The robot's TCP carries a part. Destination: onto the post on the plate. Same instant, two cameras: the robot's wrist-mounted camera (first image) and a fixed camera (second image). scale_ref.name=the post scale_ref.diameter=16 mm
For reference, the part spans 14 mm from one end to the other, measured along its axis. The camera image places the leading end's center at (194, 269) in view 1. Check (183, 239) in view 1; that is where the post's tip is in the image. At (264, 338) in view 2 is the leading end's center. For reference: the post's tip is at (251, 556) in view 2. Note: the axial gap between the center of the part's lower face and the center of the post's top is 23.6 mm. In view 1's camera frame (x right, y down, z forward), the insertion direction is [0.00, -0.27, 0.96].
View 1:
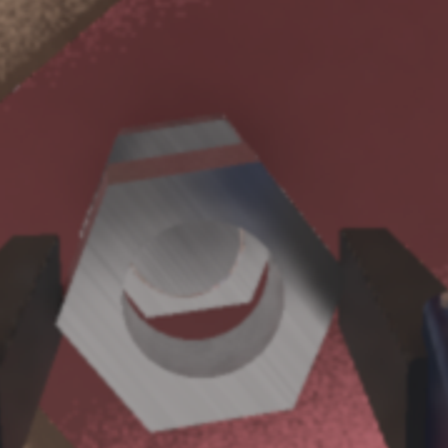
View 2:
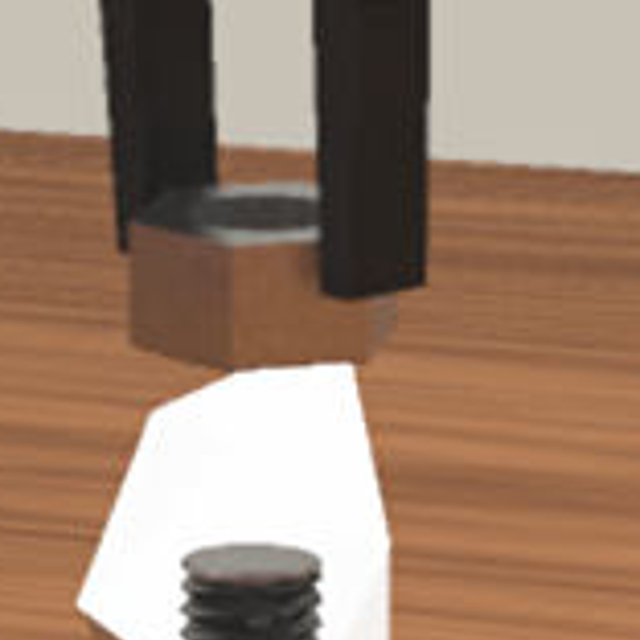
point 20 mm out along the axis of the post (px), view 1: (182, 267)
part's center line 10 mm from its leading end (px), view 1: (200, 291)
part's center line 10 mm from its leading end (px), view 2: (265, 246)
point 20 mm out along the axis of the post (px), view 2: (252, 370)
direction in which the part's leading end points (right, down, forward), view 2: [-0.01, 0.98, 0.18]
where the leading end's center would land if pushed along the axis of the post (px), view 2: (263, 558)
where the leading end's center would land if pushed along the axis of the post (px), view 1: (194, 235)
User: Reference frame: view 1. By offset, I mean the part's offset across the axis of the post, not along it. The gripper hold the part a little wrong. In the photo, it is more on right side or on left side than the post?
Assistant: Right side
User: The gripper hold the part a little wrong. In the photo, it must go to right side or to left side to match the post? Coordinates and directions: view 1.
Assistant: Left side
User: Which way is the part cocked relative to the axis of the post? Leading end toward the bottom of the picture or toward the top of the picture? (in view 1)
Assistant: up
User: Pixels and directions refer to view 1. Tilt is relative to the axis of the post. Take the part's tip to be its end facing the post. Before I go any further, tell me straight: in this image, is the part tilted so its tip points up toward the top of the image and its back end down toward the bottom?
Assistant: Yes
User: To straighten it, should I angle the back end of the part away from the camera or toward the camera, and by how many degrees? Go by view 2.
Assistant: Away from the camera, 5 degrees
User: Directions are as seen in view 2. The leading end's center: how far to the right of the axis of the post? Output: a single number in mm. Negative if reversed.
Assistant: 1.3
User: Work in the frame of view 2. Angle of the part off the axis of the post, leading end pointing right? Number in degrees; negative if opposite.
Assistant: 0
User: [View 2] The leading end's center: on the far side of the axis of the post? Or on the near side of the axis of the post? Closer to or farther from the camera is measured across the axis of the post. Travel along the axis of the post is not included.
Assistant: near side
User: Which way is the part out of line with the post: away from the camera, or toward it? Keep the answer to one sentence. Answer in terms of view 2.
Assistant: It is out of line toward the camera.
